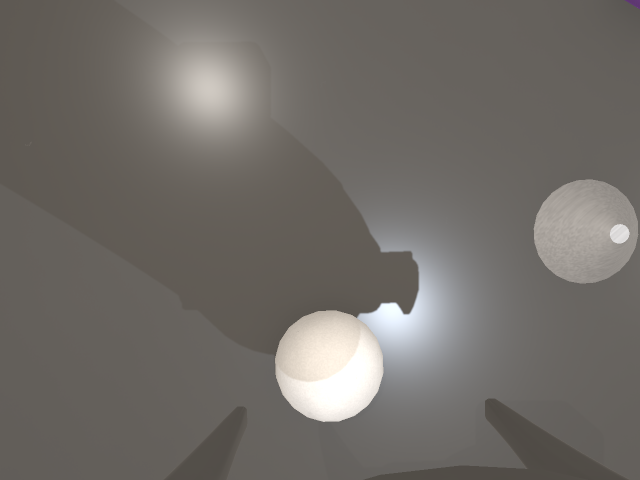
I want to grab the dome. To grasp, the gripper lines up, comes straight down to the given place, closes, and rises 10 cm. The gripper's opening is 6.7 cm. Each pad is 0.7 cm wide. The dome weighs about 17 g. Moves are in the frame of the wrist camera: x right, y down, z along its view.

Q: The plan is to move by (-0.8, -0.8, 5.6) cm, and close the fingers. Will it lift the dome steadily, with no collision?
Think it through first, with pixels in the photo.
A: Open fingertips: (250, 341) and (414, 336)
Their height above the table: 1.4 cm
Way in: clear.
The fingers overlap it by 0.7 cm from their tips.
They meet a corner or a slope.
That's too steep for friction to hold.
Answer: No.

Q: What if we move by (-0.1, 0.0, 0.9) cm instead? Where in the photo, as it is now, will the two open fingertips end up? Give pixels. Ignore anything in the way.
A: (247, 405) and (469, 398)

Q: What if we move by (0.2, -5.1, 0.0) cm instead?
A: (255, 237) and (493, 229)
